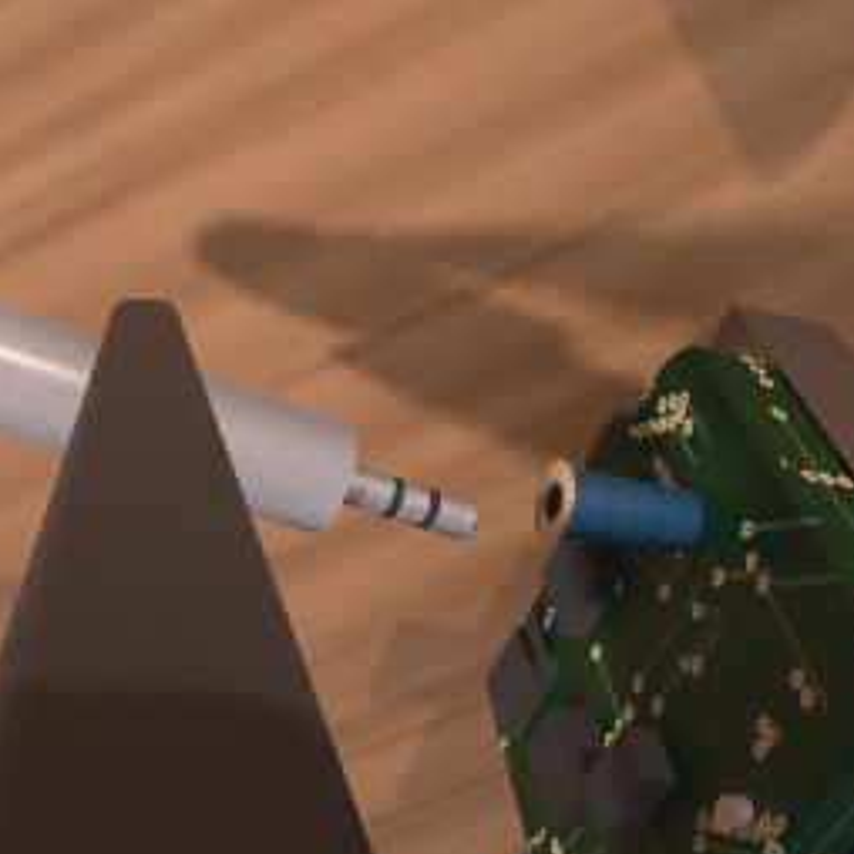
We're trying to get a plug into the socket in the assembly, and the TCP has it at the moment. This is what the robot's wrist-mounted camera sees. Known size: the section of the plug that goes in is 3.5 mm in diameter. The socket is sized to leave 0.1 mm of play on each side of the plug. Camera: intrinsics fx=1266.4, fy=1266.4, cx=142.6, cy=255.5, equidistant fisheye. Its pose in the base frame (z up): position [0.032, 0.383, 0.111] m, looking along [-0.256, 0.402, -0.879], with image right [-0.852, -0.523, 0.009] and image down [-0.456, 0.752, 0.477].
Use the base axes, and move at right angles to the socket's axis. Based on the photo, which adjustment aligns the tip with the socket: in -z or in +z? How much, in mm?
-z, 7.5 mm
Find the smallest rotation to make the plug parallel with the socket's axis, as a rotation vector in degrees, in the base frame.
[0, 0, 9]
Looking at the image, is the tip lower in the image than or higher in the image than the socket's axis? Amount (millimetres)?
lower, 3.0 mm
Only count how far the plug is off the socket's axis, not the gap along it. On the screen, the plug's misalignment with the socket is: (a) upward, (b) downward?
(b) downward
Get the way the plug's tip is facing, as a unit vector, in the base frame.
[-0.99, -0.16, 0.01]
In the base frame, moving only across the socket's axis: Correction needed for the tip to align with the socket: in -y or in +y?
+y
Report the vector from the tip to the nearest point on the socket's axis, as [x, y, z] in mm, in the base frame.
[-0.6, 1.7, -7.5]
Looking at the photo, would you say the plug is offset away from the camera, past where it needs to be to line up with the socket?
No
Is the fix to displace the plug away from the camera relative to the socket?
Yes
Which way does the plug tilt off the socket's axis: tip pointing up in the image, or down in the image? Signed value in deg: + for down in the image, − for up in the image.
7
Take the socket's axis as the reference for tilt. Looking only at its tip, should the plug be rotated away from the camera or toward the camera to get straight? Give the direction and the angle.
Toward the camera, 5°
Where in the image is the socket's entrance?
[553, 501]
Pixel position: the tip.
[471, 522]
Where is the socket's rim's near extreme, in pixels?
[562, 502]
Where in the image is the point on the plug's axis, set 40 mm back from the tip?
[28, 378]
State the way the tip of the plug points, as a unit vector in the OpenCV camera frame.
[0.92, 0.33, 0.18]
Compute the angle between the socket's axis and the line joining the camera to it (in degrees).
63°
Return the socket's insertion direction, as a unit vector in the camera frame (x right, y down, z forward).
[0.97, 0.20, 0.12]
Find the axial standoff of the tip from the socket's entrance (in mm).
11.3 mm
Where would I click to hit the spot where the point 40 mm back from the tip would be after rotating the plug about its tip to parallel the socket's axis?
[7, 441]
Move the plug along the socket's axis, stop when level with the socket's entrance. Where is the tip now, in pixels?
[583, 539]
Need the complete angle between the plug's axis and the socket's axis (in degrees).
9°
